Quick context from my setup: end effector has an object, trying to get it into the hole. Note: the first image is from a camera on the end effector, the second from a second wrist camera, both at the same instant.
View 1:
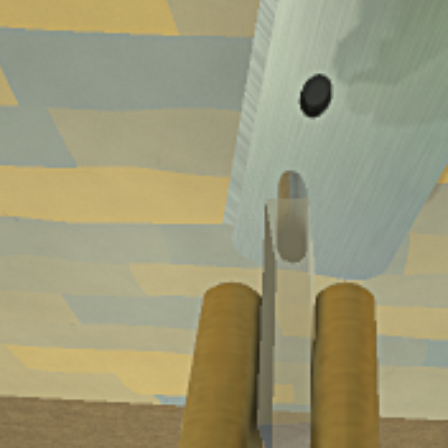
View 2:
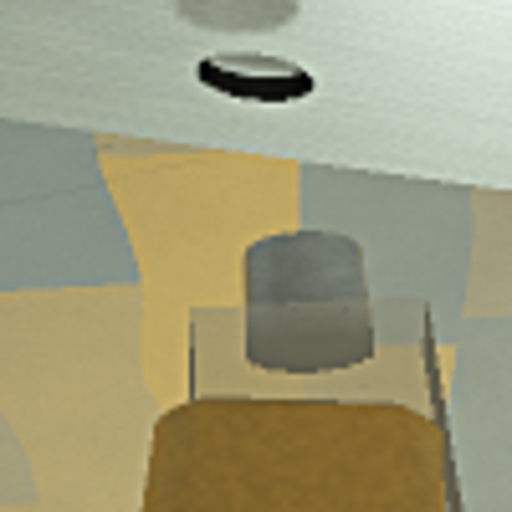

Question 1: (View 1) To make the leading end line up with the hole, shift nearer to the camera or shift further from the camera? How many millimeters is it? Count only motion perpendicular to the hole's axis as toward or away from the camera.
4.5 mm nearer
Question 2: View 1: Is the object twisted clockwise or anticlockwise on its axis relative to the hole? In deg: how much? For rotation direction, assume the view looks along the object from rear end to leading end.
14° anticlockwise
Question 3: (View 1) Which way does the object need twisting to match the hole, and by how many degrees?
Clockwise, 14°
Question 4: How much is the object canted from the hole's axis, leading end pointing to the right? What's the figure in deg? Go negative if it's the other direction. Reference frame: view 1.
-6
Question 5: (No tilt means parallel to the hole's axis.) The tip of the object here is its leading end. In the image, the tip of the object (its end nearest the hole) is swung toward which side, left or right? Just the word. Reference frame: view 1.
left
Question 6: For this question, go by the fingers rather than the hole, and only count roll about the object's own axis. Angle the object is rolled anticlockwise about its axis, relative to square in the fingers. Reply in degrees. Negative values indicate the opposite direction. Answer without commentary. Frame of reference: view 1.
0
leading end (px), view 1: (292, 188)
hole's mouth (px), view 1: (315, 96)
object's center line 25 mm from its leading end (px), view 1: (290, 297)
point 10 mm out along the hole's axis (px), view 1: (311, 130)
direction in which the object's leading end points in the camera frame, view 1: [-0.04, -0.82, 0.57]
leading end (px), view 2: (302, 250)
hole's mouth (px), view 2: (256, 78)
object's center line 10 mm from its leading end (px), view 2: (308, 322)
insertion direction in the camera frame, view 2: [-0.09, -0.80, 0.60]
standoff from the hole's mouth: 22.5 mm
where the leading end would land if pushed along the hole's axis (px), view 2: (293, 96)
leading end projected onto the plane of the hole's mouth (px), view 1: (303, 109)
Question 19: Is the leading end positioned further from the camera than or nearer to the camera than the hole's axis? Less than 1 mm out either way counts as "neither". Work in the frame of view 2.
further
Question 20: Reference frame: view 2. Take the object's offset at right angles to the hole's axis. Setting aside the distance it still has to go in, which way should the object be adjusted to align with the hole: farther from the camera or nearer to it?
Nearer
